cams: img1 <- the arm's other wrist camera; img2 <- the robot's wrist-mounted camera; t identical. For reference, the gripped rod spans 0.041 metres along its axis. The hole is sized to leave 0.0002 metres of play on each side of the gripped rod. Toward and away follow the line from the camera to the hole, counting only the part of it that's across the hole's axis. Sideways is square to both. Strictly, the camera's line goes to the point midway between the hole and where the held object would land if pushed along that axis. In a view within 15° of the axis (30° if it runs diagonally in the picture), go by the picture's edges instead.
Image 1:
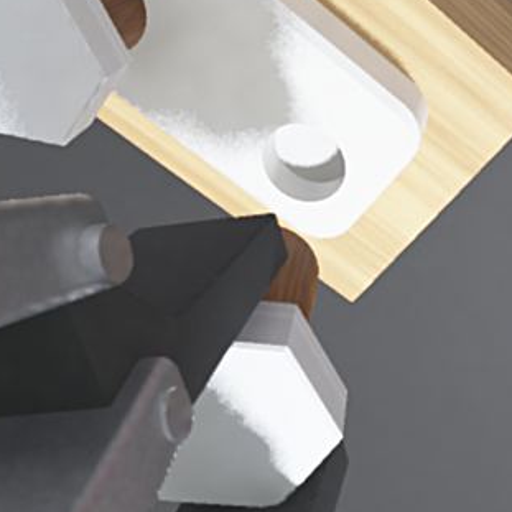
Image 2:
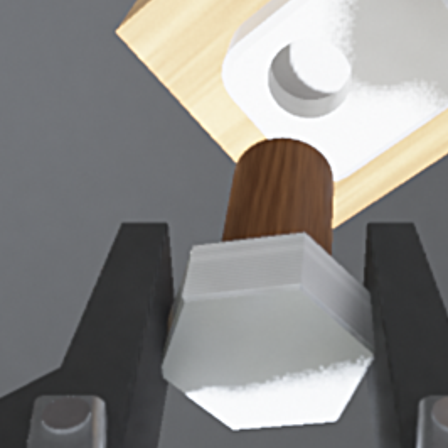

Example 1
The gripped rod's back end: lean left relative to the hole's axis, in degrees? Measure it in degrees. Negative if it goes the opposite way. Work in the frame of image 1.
-6
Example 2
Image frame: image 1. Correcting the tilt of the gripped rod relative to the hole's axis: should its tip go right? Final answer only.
Yes
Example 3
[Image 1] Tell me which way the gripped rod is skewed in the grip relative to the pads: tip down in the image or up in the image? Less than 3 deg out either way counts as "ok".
Up
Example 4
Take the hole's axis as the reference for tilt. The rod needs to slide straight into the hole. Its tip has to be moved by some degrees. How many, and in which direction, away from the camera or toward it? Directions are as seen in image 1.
5 degrees, toward the camera.
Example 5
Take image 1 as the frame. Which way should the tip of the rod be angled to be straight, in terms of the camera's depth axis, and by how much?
Toward the camera, 5°
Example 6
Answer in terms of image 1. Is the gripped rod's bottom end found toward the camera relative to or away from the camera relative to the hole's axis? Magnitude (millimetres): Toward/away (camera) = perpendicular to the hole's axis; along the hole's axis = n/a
Away, 0.3 mm
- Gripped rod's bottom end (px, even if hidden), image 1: (268, 266)
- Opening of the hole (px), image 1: (304, 164)
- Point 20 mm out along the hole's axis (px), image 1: (276, 210)
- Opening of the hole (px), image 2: (308, 79)
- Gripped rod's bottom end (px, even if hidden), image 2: (284, 175)
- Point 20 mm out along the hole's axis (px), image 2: (304, 122)
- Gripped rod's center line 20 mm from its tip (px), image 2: (275, 257)
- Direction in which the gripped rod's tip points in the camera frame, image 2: [0.07, -0.65, 0.76]
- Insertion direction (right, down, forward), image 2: [0.06, -0.54, 0.84]
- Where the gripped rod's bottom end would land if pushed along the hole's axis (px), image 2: (295, 90)
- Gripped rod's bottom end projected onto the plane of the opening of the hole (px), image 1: (319, 174)
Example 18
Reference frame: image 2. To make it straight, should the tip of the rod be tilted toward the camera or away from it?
The tip should be tilted 8° away from the camera.
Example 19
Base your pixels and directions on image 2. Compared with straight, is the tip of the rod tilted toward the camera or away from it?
The tip is tilted 8° toward the camera.
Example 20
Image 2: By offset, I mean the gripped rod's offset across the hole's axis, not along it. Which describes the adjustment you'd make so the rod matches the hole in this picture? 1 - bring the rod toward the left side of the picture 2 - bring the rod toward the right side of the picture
2
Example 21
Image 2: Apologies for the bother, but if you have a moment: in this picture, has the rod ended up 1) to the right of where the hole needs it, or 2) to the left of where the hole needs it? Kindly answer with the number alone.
2
